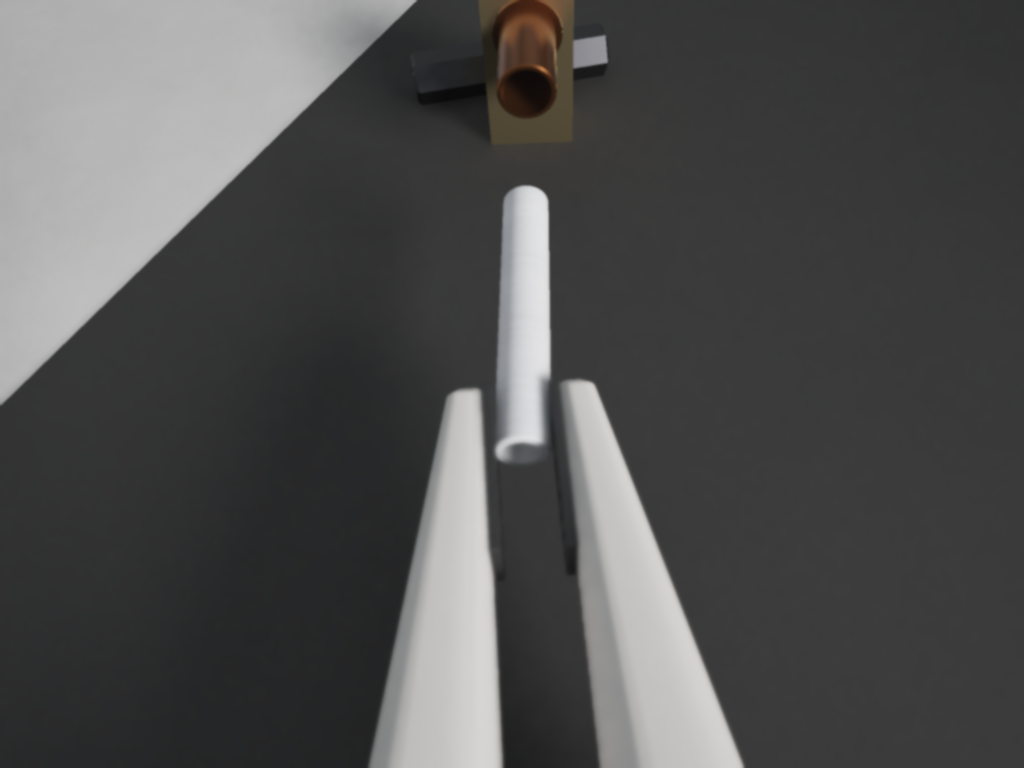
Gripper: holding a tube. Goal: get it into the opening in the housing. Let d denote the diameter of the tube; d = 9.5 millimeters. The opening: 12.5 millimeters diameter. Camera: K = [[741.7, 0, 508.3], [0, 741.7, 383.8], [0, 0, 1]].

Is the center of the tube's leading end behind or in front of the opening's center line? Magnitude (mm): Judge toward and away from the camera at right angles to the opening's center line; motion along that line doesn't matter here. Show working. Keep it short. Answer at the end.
Tip at (525,203), opening at (526,93)
Gap along the axis ≈ 39.4 mm
Pushed straight in, it lands at (526,98)
Its miss has a component of 4.9 px away from the viewer
Scale that way ≈ 3.66 px/mm
Offset = 4.9 / 3.66 = 1.3 mm
Answer: 1.3 mm behind
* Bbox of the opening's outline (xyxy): [501, 69, 551, 115]
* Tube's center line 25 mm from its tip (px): (524,288)
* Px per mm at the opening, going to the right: 4.1
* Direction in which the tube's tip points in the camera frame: [0.02, -0.81, 0.58]
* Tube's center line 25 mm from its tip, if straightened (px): (524,288)
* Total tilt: 0°
